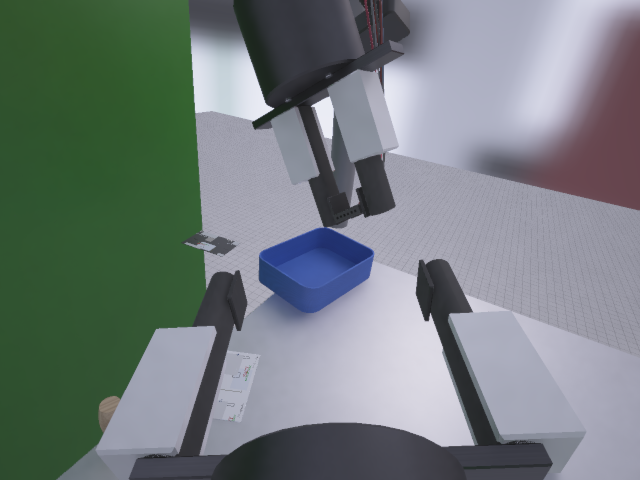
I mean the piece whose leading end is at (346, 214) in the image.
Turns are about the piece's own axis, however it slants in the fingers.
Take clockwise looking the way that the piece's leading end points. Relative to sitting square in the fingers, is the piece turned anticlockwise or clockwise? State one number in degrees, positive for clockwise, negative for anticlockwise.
6
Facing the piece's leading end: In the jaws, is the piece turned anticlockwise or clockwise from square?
anticlockwise
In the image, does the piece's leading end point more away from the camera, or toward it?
toward
